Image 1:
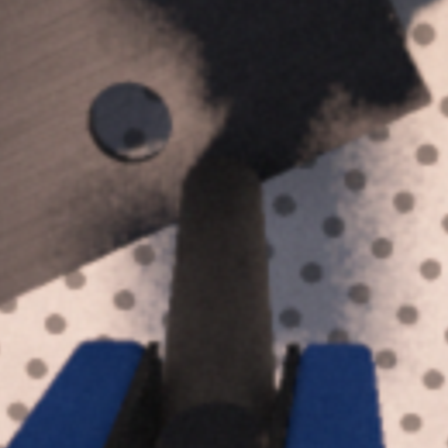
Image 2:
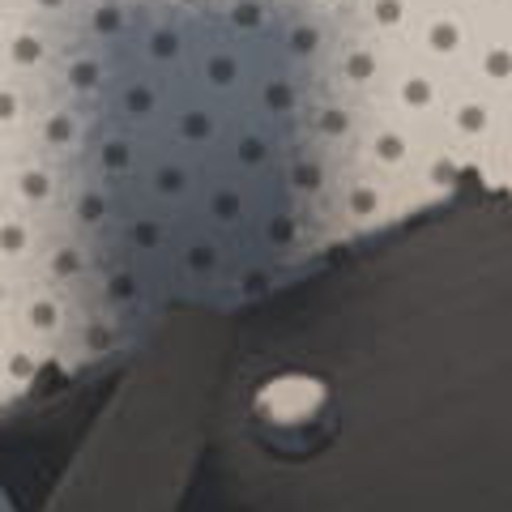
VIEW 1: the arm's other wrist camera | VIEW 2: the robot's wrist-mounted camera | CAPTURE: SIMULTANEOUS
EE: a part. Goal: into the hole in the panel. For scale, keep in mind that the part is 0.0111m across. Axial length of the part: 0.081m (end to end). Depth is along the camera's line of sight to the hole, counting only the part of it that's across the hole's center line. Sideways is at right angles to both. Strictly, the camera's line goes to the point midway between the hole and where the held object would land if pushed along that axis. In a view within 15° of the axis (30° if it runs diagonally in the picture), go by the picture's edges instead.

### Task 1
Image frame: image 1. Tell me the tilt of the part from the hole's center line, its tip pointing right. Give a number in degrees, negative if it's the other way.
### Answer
-5.7

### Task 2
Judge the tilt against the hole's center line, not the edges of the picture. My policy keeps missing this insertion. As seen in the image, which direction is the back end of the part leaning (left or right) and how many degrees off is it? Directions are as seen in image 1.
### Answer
Right, 5.7 degrees

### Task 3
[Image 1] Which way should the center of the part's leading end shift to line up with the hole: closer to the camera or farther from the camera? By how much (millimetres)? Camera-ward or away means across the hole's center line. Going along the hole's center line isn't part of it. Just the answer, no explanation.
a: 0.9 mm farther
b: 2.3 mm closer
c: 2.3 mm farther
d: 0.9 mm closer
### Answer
b

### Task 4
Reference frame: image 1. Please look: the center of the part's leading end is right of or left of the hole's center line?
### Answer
Right

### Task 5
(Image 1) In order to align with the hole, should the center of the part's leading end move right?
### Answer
No
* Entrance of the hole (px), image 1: [129, 123]
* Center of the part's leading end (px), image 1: [222, 195]
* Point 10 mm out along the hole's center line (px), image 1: [116, 141]
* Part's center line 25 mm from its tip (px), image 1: [221, 254]
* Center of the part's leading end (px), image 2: [196, 346]
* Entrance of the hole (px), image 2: [295, 420]
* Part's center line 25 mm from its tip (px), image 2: [160, 415]
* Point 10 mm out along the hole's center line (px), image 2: [296, 449]
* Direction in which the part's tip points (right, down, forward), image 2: [0.11, -0.32, 0.94]
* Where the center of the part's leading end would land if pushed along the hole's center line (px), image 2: [196, 344]
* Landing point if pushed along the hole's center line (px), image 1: [222, 193]
